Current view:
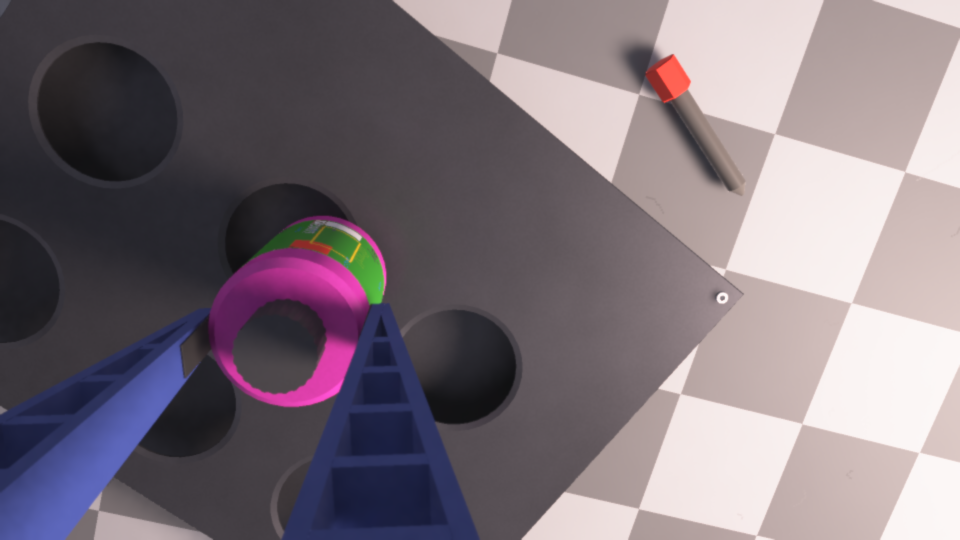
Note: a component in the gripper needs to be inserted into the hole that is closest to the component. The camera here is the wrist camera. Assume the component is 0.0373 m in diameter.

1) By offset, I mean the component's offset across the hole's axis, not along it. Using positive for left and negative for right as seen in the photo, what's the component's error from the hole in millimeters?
-12 mm
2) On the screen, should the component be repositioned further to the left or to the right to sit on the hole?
It should be repositioned further to the left.
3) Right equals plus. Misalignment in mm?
12 mm
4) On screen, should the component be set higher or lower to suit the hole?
higher
